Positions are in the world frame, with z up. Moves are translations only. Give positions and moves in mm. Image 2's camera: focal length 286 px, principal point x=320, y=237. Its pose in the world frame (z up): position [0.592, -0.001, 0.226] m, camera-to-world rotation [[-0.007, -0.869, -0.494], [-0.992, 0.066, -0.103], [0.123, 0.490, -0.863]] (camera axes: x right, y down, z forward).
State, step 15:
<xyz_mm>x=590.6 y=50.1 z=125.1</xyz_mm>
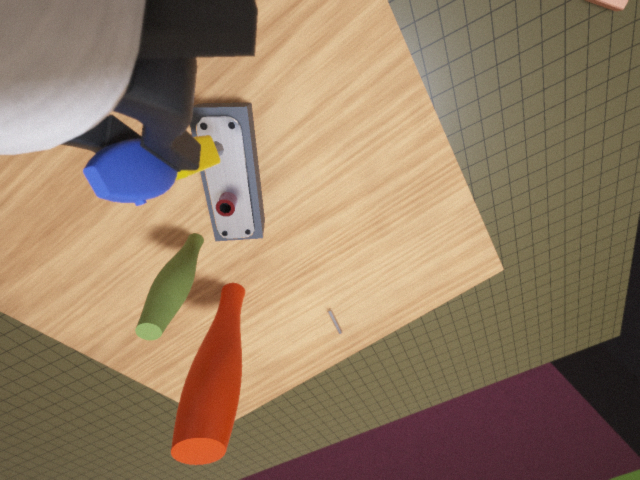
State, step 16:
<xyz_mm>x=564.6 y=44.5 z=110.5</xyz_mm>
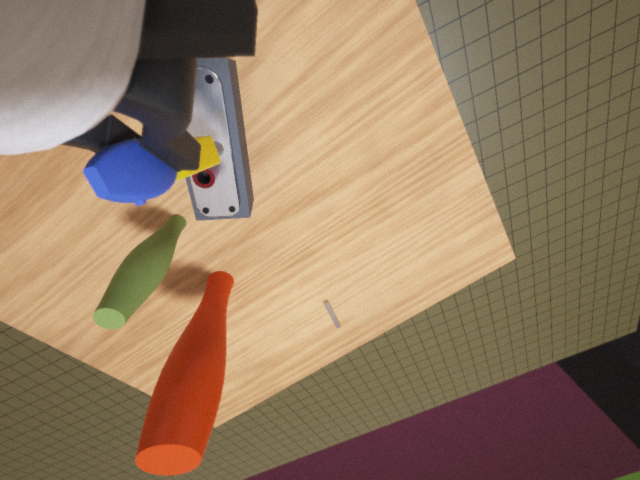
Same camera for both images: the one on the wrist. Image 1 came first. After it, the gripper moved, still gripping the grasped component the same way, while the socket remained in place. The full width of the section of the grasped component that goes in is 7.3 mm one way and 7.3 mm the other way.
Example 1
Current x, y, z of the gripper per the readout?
x=564.6 y=44.5 z=110.5
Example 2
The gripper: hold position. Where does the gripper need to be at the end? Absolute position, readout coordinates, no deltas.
x=564.6 y=44.5 z=110.5
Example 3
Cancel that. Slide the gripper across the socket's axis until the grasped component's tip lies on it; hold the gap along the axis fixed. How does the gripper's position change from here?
x=-19.0 y=13.2 z=0.0
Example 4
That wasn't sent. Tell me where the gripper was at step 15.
x=590.6 y=50.1 z=125.1
